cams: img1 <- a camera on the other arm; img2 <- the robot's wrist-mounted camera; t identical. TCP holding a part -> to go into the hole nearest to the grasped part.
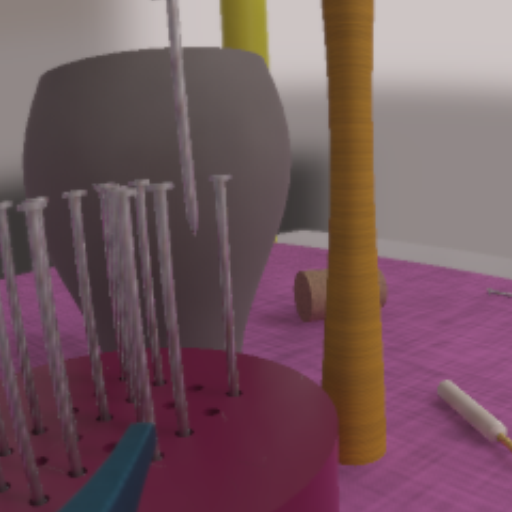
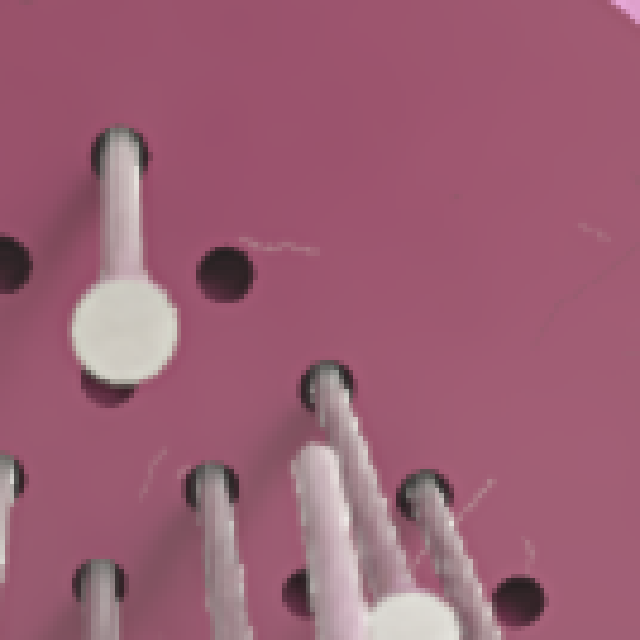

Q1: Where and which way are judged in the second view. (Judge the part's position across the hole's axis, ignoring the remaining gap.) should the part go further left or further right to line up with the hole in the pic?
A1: further left
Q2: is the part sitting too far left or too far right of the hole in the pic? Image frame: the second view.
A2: too far right
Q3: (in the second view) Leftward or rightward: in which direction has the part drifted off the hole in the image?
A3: Rightward
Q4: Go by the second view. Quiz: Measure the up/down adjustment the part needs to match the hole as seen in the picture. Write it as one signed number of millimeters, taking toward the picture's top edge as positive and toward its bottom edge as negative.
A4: +0.8 mm
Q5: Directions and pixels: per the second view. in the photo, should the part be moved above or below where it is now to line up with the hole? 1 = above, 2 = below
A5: 1
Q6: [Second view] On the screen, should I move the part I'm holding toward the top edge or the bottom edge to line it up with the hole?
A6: top
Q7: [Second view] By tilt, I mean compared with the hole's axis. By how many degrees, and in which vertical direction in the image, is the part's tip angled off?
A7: 2° up
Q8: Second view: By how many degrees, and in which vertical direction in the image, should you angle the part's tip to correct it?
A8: 2° down
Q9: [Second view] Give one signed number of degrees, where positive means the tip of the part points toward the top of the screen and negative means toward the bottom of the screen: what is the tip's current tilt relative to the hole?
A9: 2
